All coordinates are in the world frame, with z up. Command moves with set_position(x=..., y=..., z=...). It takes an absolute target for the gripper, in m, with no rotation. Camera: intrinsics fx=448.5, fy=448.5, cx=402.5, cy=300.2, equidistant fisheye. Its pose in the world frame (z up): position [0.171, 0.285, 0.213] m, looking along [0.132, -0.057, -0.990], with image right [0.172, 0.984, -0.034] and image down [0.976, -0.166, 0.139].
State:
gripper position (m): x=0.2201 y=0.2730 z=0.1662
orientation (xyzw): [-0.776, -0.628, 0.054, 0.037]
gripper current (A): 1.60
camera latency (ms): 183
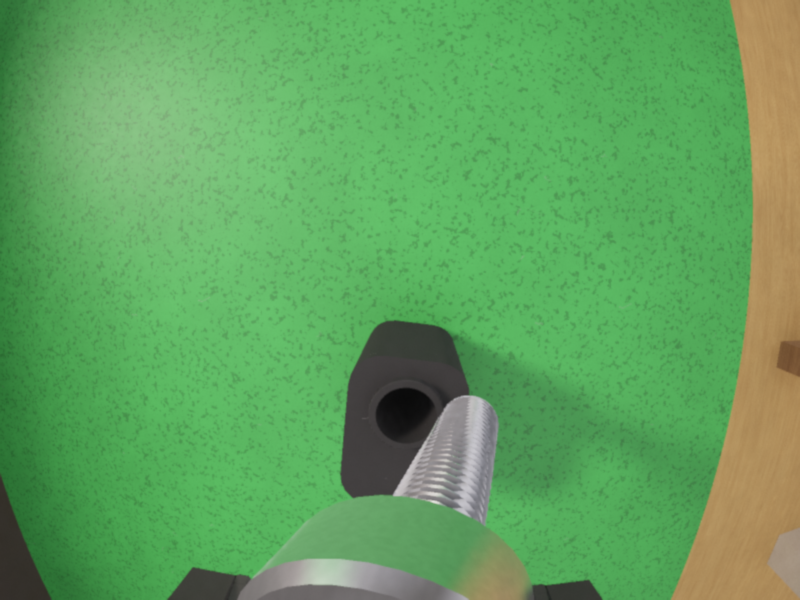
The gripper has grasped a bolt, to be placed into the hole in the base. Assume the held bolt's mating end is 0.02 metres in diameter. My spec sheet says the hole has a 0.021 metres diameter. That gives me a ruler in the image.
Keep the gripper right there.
set_position(x=0.2201, y=0.2730, z=0.1662)
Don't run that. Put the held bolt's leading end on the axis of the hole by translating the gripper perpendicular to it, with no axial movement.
set_position(x=0.2160, y=0.2522, z=0.1662)
